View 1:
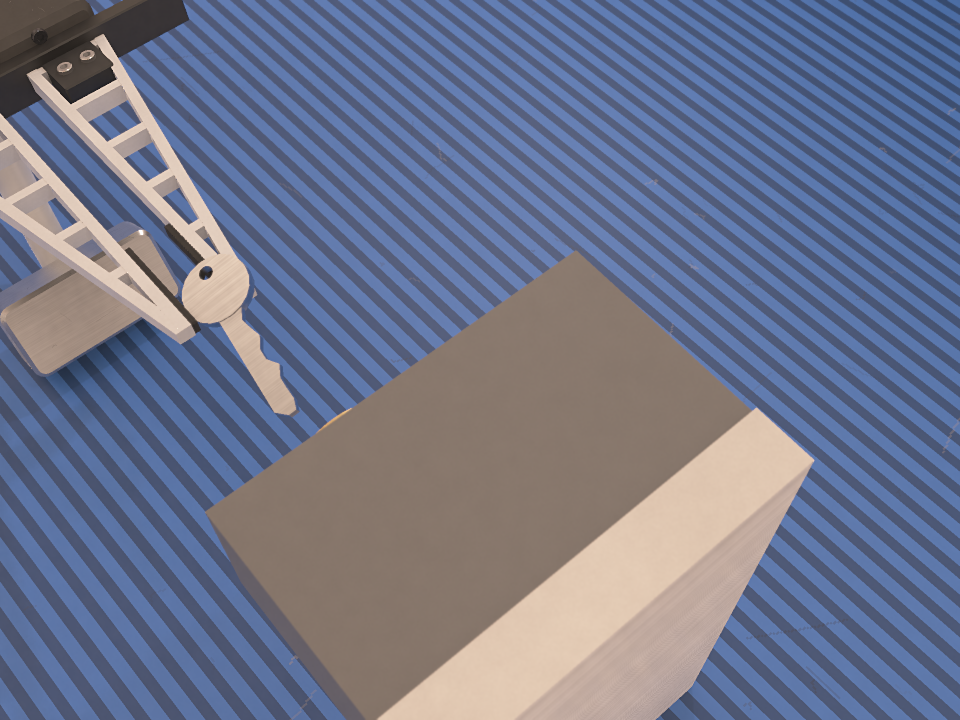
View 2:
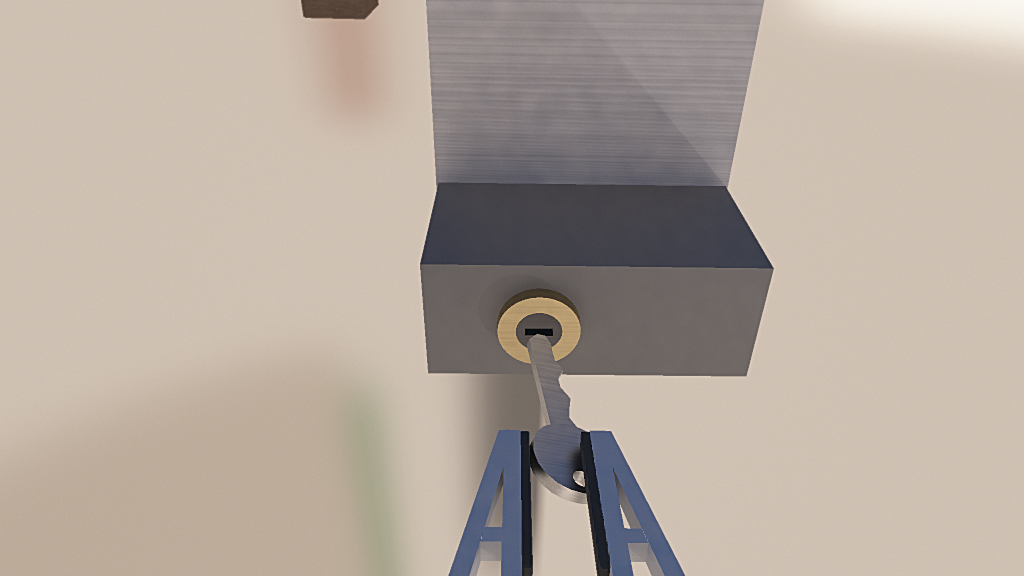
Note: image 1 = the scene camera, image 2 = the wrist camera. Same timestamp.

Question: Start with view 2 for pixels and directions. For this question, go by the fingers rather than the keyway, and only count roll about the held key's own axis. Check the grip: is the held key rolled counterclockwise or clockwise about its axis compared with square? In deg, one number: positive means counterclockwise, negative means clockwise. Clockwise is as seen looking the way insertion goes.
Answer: -20

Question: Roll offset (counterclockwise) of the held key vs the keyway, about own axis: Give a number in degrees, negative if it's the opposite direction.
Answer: -20

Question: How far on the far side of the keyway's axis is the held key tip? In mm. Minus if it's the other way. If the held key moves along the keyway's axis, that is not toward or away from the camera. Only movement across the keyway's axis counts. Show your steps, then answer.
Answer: View 2: tip at (539, 337), keyway at (539, 331)
View 1: tip at (294, 413), keyway at (340, 443)
Let g be the gap along the axis, d the offset away from view 2's camera, and s the offset to the right in view 2
s ≈ 0.2 mm
In view 2 it looks 1.5 mm out along the axis: 0.6 g + 0.8 d = 1.5
In view 1 it looks 12.7 mm out along the axis: 0.9 g + 0.41 d - 0.12 s = 12.7
Solving: g = 20.2 mm, d = -13.3 mm
Answer: -13.3
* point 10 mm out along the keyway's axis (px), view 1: (313, 413)
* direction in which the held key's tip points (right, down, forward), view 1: [0.53, 0.72, -0.44]
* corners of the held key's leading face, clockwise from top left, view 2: (537, 333), (545, 335), (542, 341), (534, 339)
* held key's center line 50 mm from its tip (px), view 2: (581, 491)
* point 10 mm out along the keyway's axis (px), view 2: (539, 353)
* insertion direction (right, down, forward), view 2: [0.00, -0.55, 0.84]
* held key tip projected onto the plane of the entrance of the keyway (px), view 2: (538, 294)
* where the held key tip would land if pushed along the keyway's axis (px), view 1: (343, 470)
